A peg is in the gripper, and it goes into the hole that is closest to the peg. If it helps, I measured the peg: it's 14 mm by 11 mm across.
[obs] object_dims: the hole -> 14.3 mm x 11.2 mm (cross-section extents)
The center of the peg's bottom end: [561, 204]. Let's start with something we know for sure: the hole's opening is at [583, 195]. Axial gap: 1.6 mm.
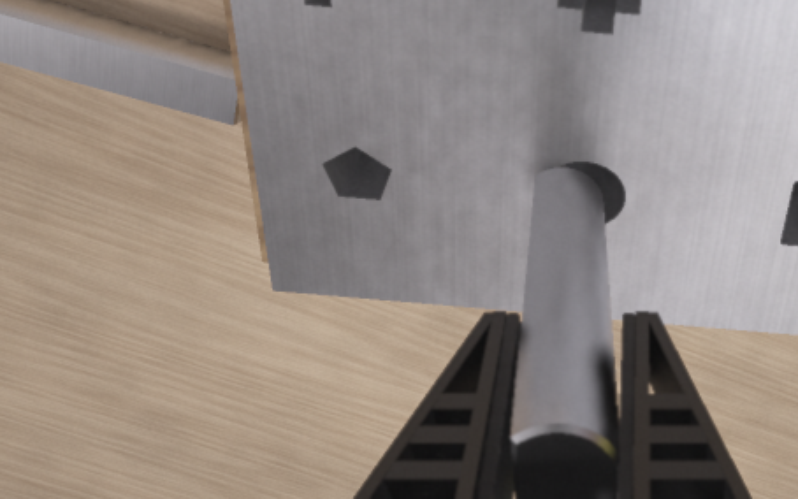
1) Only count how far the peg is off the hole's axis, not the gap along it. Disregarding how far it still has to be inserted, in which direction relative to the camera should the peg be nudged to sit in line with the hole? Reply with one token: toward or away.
toward
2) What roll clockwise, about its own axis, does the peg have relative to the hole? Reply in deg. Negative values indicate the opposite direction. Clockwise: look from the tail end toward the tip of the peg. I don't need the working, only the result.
-6
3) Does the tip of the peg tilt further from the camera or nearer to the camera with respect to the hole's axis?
further
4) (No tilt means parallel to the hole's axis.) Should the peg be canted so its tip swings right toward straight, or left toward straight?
Right
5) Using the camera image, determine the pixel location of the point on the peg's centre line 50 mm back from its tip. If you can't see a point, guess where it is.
[554, 466]
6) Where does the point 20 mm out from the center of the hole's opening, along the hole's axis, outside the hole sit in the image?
[571, 292]
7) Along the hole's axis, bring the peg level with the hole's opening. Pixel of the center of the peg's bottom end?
[562, 197]
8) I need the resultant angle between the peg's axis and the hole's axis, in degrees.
13 degrees
